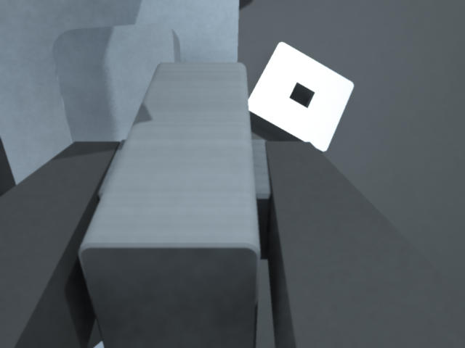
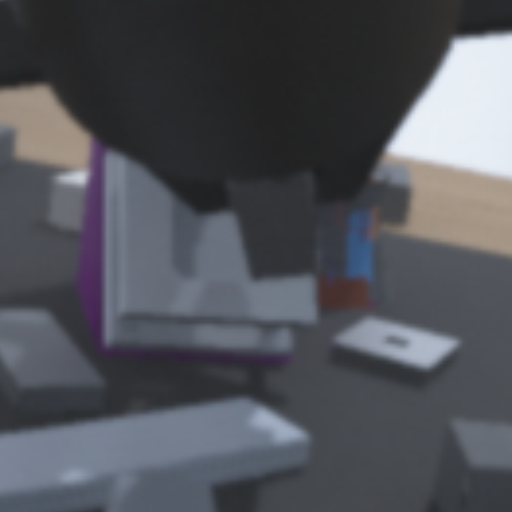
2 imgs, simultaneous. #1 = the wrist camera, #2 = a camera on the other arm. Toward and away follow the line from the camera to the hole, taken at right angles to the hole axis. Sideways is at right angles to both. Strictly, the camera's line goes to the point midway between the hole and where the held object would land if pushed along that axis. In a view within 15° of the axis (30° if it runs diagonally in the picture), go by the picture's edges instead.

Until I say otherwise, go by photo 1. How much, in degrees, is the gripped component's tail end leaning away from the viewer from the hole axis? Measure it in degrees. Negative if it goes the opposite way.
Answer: -9

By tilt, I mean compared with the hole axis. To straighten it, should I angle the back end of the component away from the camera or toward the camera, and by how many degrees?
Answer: Away from the camera, 9 degrees

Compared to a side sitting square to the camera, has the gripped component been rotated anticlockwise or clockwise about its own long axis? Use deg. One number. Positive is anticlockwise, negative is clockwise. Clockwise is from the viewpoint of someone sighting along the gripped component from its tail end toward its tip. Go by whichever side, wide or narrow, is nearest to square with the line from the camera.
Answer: 9

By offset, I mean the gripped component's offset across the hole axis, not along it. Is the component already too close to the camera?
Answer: No

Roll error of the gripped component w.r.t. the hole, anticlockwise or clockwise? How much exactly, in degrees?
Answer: 1° anticlockwise

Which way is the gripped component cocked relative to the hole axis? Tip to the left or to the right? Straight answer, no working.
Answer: Right

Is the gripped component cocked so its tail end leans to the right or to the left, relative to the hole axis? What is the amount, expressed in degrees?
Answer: 19° left
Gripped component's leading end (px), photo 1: [203, 116]
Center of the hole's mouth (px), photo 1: [125, 100]
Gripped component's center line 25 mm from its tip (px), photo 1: [194, 183]
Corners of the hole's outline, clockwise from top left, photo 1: [46, 31], [178, 21], [185, 153], [77, 171]
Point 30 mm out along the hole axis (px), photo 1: [156, 179]
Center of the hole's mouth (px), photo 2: [218, 226]
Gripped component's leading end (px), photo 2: [282, 234]
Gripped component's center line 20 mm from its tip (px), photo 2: [276, 199]
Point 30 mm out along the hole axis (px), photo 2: [249, 172]
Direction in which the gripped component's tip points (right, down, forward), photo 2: [0.14, 0.46, 0.87]
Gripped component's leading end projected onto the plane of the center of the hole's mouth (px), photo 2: [276, 243]
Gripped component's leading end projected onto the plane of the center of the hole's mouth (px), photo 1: [196, 106]

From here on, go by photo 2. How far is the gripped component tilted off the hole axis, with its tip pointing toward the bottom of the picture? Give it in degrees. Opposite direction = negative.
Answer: 0
